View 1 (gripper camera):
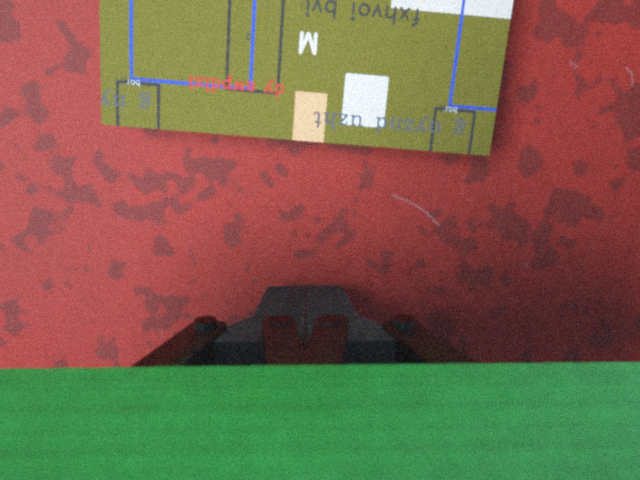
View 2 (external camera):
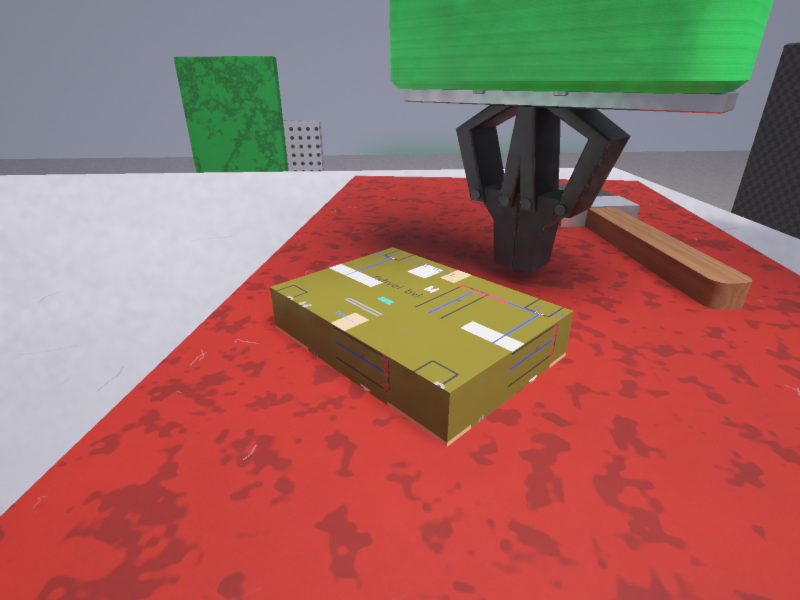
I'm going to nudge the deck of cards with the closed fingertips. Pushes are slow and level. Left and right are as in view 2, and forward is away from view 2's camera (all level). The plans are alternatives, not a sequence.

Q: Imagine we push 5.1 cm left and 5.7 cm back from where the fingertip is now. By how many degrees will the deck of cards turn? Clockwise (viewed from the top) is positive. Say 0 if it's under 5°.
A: 0

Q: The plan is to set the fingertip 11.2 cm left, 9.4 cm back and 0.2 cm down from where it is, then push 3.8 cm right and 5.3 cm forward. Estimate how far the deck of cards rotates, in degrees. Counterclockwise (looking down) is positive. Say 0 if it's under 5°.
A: -31

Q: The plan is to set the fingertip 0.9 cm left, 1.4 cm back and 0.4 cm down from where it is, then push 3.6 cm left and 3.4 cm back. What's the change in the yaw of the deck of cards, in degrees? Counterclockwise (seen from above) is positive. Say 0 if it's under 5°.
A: 0

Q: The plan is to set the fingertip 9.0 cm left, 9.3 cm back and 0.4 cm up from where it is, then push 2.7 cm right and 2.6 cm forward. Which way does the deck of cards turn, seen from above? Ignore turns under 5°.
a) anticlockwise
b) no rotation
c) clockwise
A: b

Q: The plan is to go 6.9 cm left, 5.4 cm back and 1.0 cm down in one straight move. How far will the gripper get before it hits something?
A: About 3.8 cm

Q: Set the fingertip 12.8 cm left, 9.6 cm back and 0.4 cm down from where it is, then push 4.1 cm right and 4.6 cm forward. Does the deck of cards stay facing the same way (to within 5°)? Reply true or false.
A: false

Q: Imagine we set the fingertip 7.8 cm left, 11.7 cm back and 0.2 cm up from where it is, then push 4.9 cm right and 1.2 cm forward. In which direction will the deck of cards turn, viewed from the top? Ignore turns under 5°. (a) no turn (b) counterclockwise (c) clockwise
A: b

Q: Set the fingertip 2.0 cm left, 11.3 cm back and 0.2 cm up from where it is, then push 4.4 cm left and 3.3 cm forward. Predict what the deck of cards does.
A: It slides, and turns clockwise by about 25° (seen from above).

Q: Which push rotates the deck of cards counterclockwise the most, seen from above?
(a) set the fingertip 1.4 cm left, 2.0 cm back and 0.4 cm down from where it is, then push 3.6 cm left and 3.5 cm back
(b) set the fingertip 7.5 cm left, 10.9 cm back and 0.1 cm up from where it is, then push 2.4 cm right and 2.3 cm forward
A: (b)

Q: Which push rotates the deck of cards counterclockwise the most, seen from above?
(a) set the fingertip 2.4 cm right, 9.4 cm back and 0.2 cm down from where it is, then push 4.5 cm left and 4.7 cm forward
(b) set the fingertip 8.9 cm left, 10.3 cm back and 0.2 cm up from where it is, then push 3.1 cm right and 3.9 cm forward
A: (a)
